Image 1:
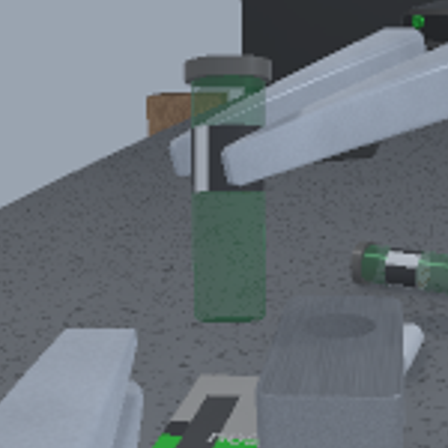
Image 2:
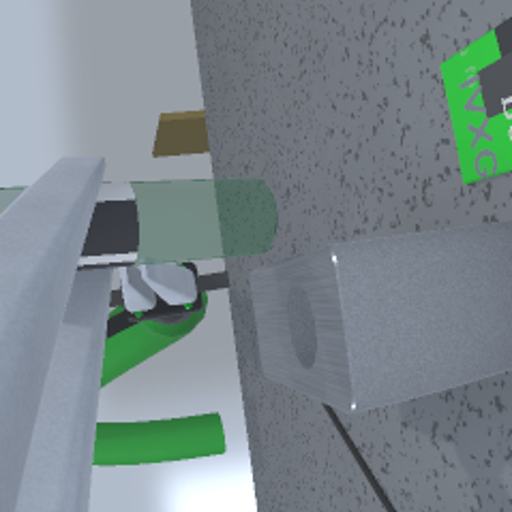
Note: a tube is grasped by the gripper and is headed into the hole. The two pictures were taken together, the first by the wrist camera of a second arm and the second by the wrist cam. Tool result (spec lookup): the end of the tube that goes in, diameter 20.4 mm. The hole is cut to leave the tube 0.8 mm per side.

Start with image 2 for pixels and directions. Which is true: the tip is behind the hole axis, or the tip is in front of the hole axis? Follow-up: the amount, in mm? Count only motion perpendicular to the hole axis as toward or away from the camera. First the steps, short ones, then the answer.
Image 2: tip at (260, 215), hole at (301, 326)
Image 1: tip at (230, 319), hole at (338, 325)
Let g be the gap along the axis, d the offset away from image 2's camera, and s the offset downward in image 2
s ≈ -29.9 mm
In image 2 it looks 5.8 mm out along the axis: 0.95 g + 0.3 d + 0.03 s = 5.8
In image 1 it looks 2.0 mm out along the axis: 0.94 g - 0.33 d - 0.03 s = 2.0
Solving: g = 4.3 mm, d = 8.8 mm
So: behind, 8.8 mm

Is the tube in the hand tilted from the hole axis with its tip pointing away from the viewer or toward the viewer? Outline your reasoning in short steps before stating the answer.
If it were straight, the tube would be seen about 75° from end-on
It's seen about 62° from end-on
Its rear end leans 75 - 62 = 13° toward the viewer, so its tip points away from the viewer
So: away
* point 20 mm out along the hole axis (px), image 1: (337, 259)
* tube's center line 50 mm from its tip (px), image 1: (228, 143)
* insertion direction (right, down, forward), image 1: [0.01, 0.91, 0.42]
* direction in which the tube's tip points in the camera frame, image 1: [0.01, 0.98, 0.19]
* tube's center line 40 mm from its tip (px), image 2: (112, 225)
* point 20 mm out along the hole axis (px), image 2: (223, 338)
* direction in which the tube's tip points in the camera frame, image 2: [0.91, -0.06, 0.41]
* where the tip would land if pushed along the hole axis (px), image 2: (275, 214)
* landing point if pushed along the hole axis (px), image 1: (231, 333)
